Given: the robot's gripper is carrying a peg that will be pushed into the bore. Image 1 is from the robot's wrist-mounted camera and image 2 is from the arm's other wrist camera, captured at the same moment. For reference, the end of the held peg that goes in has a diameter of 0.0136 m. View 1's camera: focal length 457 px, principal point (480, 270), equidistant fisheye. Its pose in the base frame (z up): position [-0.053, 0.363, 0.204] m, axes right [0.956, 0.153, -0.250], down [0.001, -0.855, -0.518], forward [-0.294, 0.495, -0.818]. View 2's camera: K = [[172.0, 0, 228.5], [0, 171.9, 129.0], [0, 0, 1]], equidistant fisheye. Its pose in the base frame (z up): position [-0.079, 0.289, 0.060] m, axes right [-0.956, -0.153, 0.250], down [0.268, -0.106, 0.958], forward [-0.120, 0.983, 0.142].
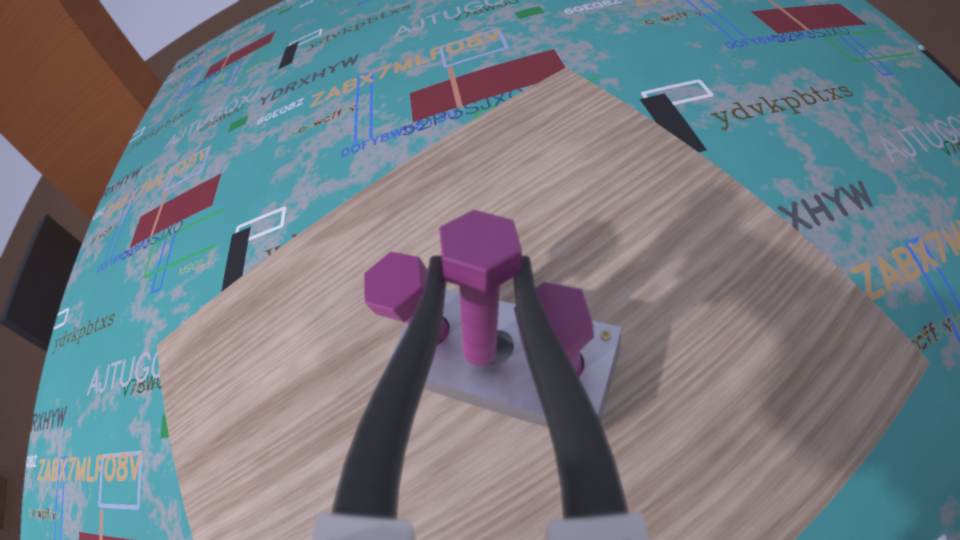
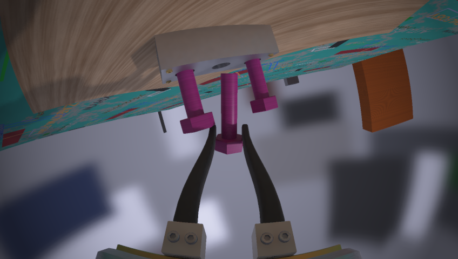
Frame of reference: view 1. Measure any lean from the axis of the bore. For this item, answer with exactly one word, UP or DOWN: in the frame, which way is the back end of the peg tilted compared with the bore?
UP
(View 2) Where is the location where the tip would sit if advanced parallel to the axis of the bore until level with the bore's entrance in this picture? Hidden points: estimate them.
(226, 63)
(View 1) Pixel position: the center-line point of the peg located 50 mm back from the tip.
(479, 270)
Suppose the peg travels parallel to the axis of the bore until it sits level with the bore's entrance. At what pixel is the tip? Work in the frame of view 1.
(485, 359)
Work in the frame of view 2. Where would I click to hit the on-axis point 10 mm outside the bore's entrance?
(224, 76)
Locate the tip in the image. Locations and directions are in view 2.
(229, 73)
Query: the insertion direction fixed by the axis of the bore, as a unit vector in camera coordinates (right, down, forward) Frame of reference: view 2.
[-0.25, -0.96, -0.14]
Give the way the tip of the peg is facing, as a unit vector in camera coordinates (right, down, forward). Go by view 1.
[0.00, 0.66, 0.75]
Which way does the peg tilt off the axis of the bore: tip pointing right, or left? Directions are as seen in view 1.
left
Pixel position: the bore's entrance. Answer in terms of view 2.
(221, 65)
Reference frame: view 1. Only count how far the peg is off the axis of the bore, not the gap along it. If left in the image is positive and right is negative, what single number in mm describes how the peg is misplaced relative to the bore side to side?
+4.7 mm
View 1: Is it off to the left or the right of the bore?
left
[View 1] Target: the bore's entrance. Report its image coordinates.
(495, 346)
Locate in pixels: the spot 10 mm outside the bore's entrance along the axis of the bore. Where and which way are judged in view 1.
(490, 337)
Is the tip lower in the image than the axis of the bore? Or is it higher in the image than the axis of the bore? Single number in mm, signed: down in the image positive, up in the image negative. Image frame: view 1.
5.3
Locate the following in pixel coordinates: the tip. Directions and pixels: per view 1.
(479, 351)
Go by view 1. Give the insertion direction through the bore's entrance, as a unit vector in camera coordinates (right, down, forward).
[0.25, 0.52, 0.82]
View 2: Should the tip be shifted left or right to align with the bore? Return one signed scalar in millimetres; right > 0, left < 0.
-4.8
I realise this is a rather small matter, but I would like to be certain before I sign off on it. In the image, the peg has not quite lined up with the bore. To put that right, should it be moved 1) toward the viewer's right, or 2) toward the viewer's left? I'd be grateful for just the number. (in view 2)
2
